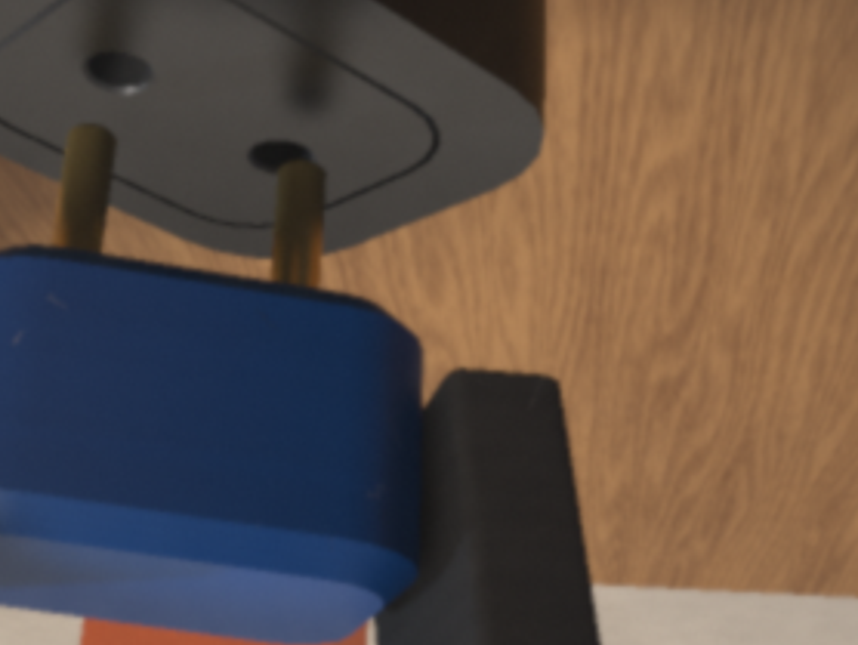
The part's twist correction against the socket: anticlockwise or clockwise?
The twist correction is clockwise.

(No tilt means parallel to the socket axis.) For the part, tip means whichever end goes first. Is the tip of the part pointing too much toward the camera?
No
